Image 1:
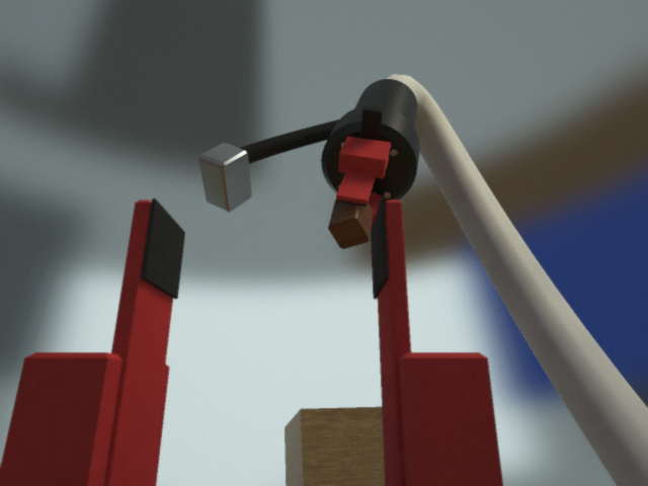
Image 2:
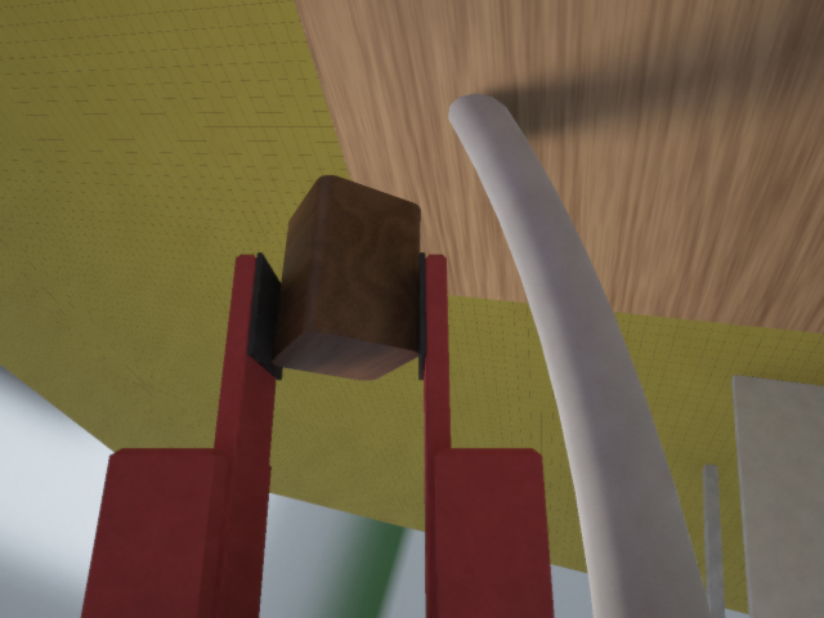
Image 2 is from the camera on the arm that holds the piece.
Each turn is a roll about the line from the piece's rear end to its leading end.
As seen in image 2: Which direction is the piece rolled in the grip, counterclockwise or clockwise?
Clockwise

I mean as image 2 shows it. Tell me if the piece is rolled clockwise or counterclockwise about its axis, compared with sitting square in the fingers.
Clockwise

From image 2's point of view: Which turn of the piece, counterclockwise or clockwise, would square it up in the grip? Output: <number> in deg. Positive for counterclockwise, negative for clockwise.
30

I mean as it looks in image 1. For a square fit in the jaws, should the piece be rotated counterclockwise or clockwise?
Clockwise
